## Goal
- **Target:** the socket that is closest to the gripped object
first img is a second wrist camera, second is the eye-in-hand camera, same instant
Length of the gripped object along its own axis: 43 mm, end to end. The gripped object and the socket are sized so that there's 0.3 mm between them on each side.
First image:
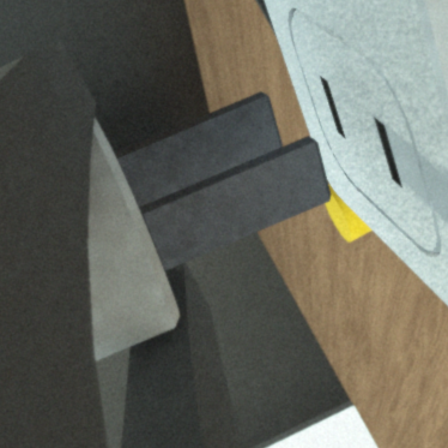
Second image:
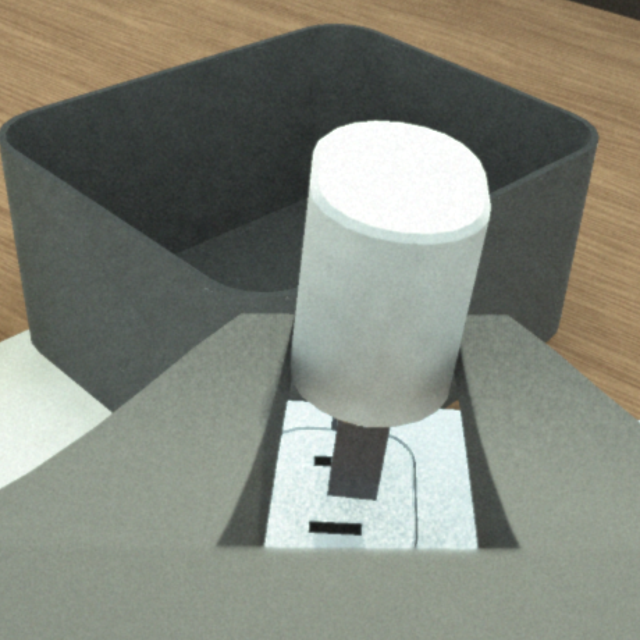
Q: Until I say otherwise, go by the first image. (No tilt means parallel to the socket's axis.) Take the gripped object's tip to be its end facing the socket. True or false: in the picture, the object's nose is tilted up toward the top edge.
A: False
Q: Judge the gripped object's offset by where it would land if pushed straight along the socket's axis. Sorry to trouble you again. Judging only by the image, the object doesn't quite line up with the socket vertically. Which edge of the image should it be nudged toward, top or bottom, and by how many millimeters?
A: Bottom, 1.5 mm
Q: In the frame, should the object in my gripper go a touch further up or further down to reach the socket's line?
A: down
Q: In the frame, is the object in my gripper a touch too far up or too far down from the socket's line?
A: up
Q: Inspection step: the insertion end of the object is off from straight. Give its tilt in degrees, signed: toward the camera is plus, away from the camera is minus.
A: -2°
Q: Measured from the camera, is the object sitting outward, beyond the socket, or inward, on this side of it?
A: Inward
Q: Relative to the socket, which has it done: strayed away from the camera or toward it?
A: toward
